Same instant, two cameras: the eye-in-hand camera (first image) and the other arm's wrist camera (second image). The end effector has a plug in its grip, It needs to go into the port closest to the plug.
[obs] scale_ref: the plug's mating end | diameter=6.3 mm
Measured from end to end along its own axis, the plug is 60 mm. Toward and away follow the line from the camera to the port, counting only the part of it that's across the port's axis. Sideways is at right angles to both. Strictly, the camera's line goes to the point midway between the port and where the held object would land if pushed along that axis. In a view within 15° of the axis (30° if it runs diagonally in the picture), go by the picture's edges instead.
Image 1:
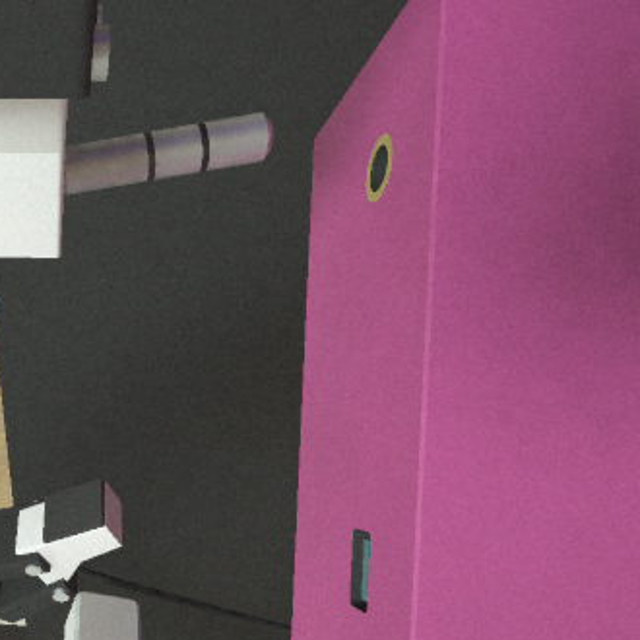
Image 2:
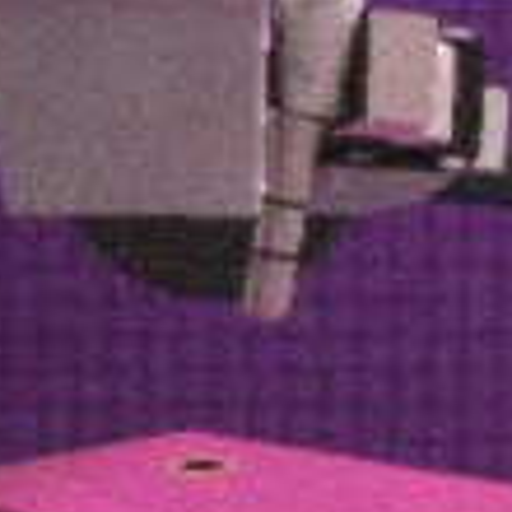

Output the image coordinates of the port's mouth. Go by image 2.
(201, 465)

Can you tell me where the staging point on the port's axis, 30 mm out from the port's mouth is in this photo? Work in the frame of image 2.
(199, 249)

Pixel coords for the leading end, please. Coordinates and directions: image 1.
(267, 136)

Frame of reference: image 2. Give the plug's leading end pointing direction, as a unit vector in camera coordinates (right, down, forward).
[-0.16, 0.94, 0.29]

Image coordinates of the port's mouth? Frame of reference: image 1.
(378, 168)

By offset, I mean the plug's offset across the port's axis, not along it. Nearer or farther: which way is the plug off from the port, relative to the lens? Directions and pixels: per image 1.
Nearer

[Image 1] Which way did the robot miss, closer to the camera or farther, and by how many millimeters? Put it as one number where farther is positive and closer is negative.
-11.6 mm

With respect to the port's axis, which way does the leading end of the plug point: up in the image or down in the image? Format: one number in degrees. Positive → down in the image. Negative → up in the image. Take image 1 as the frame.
-8

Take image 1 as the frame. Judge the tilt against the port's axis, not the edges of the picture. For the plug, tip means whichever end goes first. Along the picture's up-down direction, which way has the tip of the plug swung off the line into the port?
Upward

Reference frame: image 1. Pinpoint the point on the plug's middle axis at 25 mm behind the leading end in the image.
(92, 166)

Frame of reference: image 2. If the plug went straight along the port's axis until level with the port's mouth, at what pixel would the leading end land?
(263, 453)

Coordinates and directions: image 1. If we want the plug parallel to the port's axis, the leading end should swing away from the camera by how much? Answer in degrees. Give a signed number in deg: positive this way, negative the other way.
-8

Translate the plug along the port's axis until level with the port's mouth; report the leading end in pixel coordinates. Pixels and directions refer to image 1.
(416, 133)

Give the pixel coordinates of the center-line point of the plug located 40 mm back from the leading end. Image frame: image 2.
(311, 43)

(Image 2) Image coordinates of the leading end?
(263, 317)

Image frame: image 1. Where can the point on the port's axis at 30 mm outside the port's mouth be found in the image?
(183, 171)

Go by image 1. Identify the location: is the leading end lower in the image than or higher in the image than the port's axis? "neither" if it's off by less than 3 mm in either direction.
higher

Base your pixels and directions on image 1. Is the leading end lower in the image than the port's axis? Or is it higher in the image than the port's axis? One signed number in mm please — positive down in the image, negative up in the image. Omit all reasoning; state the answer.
-4.6

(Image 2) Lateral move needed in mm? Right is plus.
-8.9 mm

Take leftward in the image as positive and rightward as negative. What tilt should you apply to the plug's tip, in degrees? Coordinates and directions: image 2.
-10°
